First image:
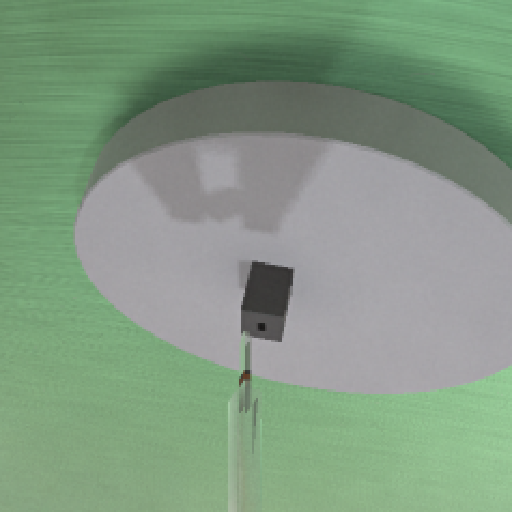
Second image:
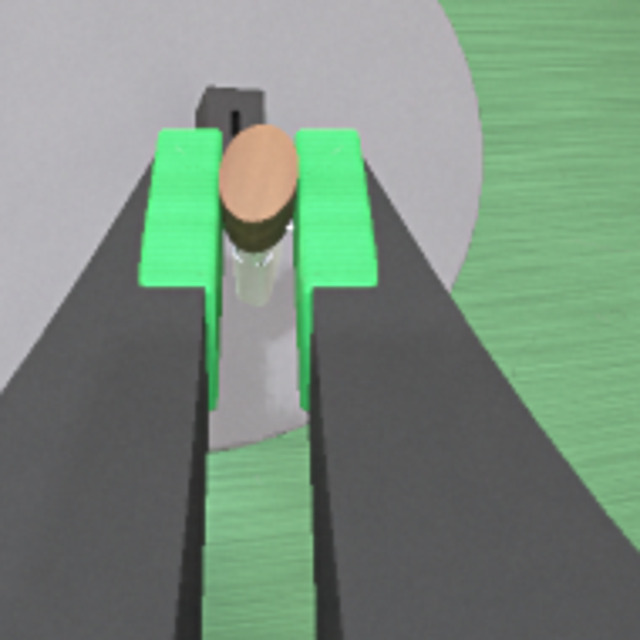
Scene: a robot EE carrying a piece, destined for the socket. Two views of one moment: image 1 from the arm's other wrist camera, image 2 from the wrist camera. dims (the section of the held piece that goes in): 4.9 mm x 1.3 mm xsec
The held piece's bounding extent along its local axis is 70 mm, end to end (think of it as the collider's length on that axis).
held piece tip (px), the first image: (244, 333)
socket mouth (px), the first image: (261, 327)
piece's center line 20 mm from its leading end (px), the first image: (244, 419)
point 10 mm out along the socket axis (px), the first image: (254, 359)
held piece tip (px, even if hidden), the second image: (258, 293)
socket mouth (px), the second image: (235, 123)
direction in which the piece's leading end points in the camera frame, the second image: [0.00, 0.36, 0.93]
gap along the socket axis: 21.1 mm
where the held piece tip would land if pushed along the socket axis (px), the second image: (236, 315)
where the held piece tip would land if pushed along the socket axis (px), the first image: (263, 253)
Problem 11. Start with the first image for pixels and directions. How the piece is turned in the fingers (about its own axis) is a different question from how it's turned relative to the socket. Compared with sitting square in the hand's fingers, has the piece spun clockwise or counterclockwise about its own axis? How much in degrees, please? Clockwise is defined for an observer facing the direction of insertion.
Can't tell exactly from this view: somewhere between 33.0° clockwise and 1.0° counterclockwise. A closer look or another angle would help.
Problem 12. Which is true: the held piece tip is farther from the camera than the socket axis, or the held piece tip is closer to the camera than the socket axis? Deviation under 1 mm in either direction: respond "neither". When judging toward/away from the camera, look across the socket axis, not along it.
closer
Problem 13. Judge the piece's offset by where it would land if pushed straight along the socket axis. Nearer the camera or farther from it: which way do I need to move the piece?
Farther from it.
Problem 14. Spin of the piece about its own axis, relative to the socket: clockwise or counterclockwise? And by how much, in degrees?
Unclear from this view: somewhere between 40.0° clockwise and 6.0° clockwise. A closer look or another angle would help.
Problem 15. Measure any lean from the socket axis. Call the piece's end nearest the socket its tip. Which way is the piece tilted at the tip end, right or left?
Left
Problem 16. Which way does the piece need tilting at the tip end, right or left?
Right
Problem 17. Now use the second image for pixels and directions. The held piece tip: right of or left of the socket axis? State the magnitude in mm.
0.4 mm right
